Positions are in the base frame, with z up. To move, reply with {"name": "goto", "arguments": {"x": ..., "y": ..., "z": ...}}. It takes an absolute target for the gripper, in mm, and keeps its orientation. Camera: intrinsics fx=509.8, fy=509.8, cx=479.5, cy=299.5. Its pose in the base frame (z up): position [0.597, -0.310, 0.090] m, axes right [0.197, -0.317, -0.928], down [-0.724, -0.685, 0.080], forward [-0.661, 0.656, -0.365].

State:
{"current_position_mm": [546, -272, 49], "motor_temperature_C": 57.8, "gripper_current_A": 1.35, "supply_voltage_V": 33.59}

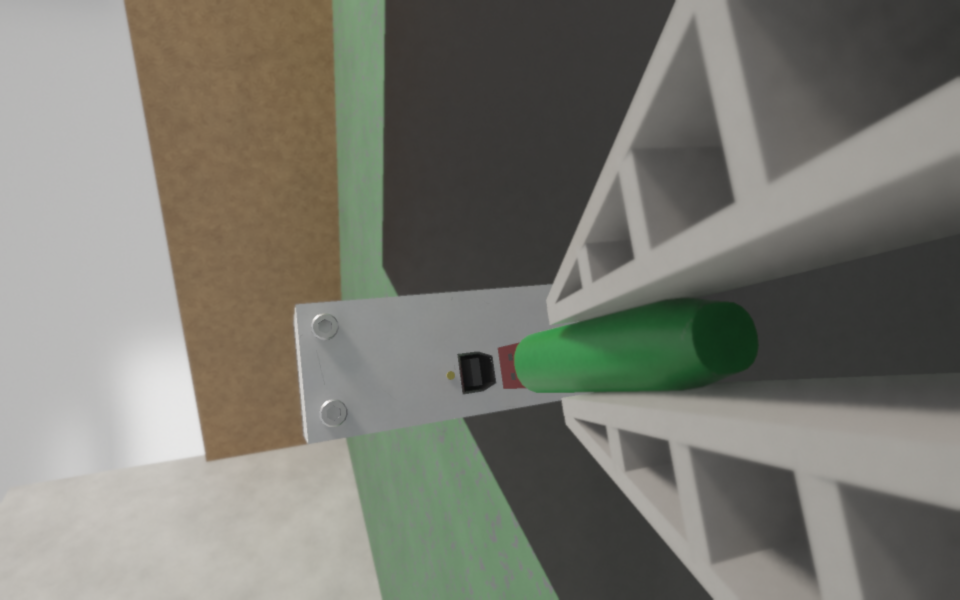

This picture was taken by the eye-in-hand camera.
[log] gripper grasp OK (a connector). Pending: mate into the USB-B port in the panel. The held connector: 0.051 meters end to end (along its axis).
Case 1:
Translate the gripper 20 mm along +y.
{"name": "goto", "arguments": {"x": 546, "y": -252, "z": 49}}
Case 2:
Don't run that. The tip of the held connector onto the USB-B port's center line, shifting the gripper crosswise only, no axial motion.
{"name": "goto", "arguments": {"x": 546, "y": -272, "z": 49}}
